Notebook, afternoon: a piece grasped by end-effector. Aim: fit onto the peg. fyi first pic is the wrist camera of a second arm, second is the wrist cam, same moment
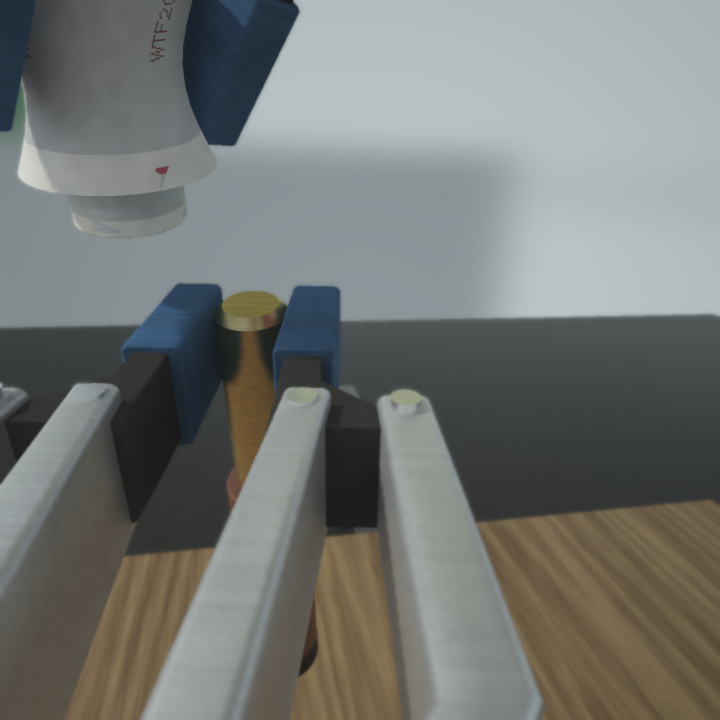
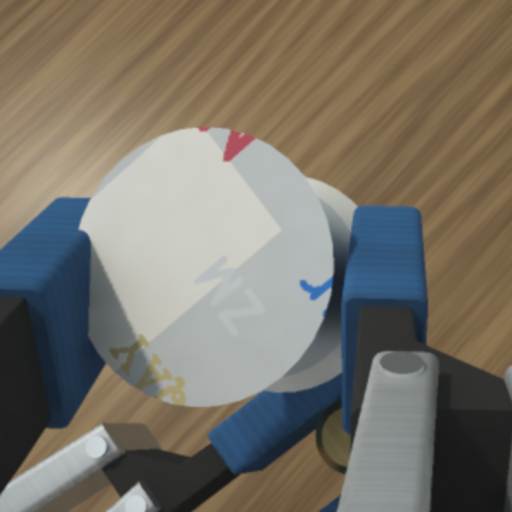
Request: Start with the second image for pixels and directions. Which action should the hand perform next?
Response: Tilt the piece's back end 2° toward the top of the picture, pivoting on its leading end. Move the piece 29.1 mm toward the bottom of the picture and 7.0 mm to the near side. Then slide it straight on.
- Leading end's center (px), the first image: (132, 217)
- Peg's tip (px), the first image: (250, 303)
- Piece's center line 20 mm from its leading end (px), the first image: (113, 120)
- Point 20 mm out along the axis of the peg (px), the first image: (241, 212)
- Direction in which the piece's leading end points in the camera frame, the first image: [-0.04, 0.82, 0.57]
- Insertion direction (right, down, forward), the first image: [-0.02, 0.83, 0.56]
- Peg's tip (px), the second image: (350, 436)
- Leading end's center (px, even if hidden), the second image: (301, 287)
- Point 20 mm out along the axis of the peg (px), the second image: (321, 445)
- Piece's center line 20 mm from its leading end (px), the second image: (263, 279)
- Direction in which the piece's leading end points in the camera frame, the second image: [0.20, 0.02, 0.98]
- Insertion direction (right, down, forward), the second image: [0.20, 0.05, 0.98]
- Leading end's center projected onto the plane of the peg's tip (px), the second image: (322, 294)
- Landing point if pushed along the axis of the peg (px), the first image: (144, 274)
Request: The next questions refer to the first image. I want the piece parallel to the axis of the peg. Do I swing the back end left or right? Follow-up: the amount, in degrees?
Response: 1° left
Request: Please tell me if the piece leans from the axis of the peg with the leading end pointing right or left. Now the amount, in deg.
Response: 1° left
